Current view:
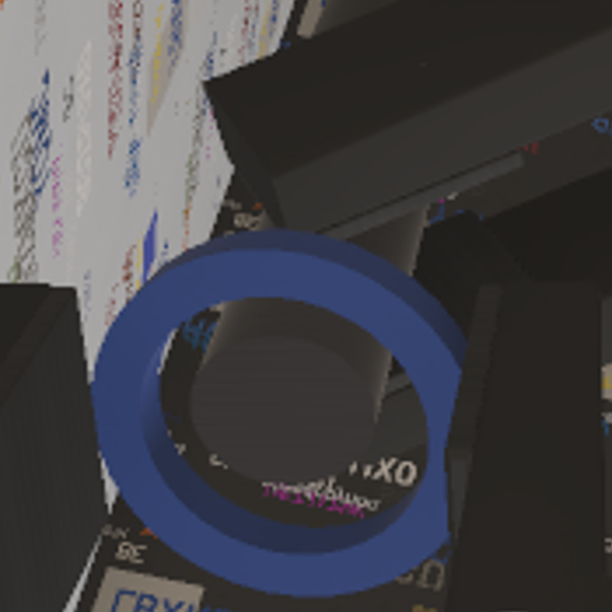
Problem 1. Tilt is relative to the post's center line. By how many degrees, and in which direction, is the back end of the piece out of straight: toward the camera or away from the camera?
4°, toward the camera

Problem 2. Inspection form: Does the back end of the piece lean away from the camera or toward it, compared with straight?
The back end leans 4° toward the camera.

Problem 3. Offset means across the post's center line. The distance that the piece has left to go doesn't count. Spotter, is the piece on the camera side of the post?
Yes

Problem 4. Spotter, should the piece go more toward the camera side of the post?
No

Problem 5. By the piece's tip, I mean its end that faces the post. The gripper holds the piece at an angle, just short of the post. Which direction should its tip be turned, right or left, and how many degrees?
Left, 8 degrees

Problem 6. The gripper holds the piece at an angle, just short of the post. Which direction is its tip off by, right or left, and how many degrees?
Right, 8 degrees

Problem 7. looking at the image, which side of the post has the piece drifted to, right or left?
right

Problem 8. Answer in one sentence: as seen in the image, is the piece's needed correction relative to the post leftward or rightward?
Its needed correction is leftward.
